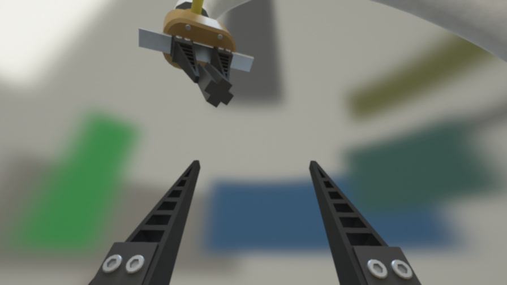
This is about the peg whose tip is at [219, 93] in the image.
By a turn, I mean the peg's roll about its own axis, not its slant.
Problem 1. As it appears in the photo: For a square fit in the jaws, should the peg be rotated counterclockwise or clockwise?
counterclockwise
